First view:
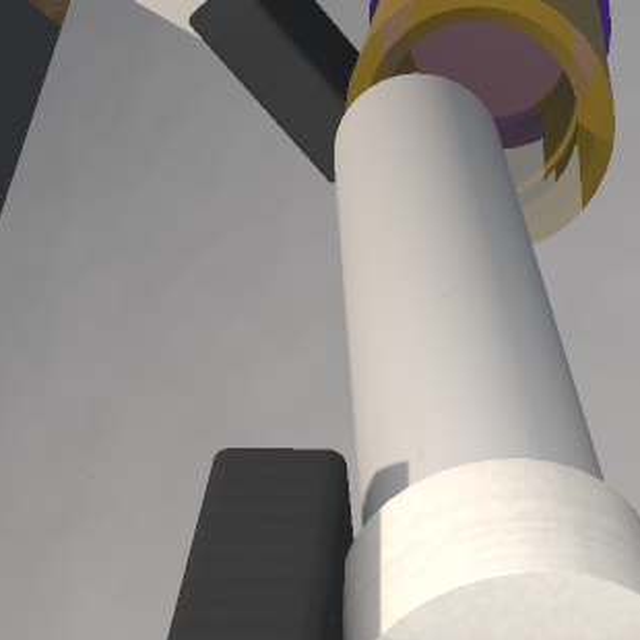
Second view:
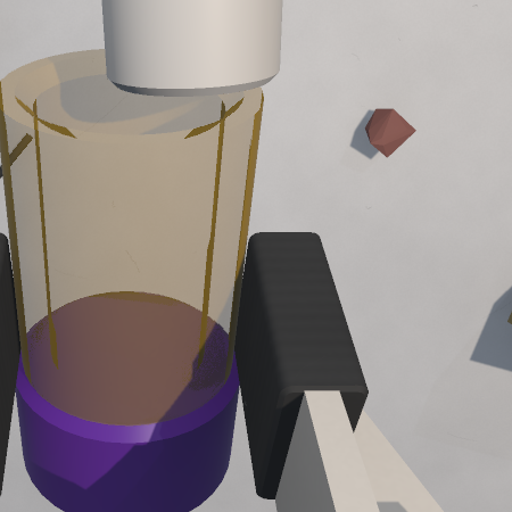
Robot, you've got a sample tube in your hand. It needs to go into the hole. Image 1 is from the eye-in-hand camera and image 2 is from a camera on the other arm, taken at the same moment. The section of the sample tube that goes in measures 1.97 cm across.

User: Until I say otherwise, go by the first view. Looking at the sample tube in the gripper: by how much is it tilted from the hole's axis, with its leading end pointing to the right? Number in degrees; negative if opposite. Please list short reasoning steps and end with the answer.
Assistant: Leading end at x=417, y=152
50 mm back along its center line: x=461, y=385
If it were straight, that would be at x=377, y=349
The difference has a component of 88.7 px to the right
At about 11.3 px/mm, that's 88.7 / 11.3 = 7.8 mm
Its tail end leans asin(7.8 / 50) = 9° that way, so its leading end points to the left
Final answer: -9
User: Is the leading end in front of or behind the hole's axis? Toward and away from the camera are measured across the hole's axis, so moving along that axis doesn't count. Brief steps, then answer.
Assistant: The first view: leading end at x=417, y=152, hole at x=480, y=127
The second view: leading end at x=192, y=80, hole at x=129, y=89
Let g be the gap along the axis, d the offset away from the first view's camera, and s the offset to the right in the first view
s ≈ -6.9 mm
In the first view it looks 3.8 mm out along the axis: 0.32 g + 0.95 d + 0.06 s = 3.8
In the second view it looks 1.0 mm out along the axis: 0.94 g + 0.21 d + 0.26 s = 1.0
Solving: g = 2.1 mm, d = 3.7 mm
Final answer: Behind
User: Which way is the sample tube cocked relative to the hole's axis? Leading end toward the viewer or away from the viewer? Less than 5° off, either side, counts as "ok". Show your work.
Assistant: Leading end at x=417, y=152
50 mm back along its center line: x=461, y=385
If it were straight, that would be at x=377, y=349
The difference has a component of 25.1 px away from the viewer
At about 9.93 px/mm, that's 25.1 / 9.93 = 2.5 mm
Its tail end leans asin(2.5 / 50) = 3° that way, so its leading end points toward the viewer
Final answer: ok
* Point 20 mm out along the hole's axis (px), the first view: x=474, y=189
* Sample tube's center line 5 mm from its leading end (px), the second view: x=191, y=34
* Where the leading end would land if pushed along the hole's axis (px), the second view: x=191, y=98
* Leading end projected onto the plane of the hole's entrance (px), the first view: x=418, y=146
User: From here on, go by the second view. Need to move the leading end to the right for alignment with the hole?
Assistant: No
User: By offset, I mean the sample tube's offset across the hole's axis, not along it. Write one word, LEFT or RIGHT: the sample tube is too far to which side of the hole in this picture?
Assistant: RIGHT
